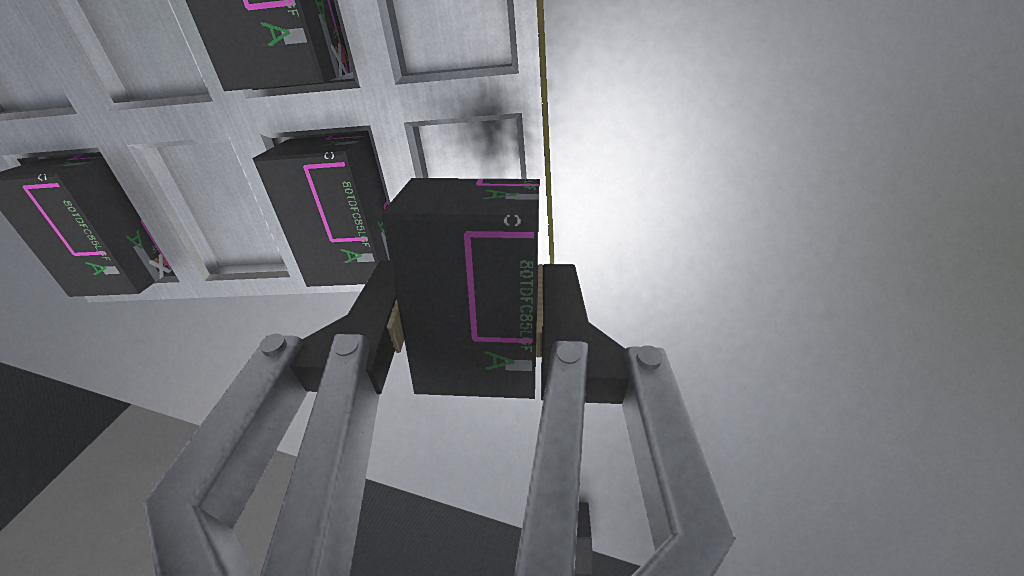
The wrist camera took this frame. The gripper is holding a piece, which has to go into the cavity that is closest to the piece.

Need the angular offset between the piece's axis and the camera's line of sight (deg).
30.6
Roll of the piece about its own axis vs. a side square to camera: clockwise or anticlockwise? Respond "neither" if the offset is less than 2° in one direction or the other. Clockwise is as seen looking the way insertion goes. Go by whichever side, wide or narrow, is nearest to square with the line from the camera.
Anticlockwise
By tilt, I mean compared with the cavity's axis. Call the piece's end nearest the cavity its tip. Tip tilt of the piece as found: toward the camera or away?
As found, the tip is tilted 1.8° away from the camera.
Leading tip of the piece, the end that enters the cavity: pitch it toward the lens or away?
Toward the lens
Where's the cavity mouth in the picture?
(474, 200)
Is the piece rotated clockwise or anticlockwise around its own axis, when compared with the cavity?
Clockwise
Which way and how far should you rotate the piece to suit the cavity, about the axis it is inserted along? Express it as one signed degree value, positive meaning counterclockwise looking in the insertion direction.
+4.4°
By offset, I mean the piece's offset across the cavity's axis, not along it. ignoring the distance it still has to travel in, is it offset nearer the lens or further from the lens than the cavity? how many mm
nearer the lens, 2.5 mm
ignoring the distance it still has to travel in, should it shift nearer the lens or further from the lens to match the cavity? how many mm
further from the lens, 2.5 mm
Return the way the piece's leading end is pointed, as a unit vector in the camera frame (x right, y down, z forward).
[0.06, -0.51, 0.86]
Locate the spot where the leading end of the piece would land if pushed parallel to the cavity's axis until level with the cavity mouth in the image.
(496, 201)
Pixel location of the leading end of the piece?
(480, 266)
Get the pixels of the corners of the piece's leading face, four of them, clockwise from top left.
(416, 180), (536, 181), (533, 337), (436, 334)
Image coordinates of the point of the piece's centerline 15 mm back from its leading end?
(472, 297)
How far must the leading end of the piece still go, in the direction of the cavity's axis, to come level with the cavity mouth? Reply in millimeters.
45.0 mm
